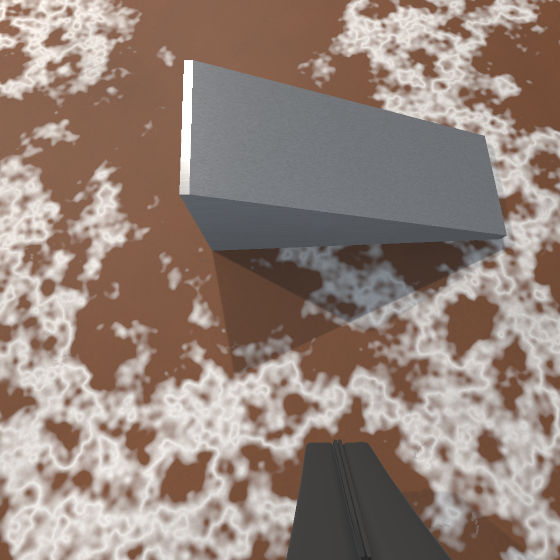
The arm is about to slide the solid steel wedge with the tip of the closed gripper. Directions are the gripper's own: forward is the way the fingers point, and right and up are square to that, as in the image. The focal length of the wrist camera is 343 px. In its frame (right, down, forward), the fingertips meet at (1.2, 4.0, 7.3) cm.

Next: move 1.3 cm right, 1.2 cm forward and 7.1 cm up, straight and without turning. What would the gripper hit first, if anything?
Nothing

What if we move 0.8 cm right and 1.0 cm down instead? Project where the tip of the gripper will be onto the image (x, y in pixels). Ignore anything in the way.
(369, 503)

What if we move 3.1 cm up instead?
(340, 326)
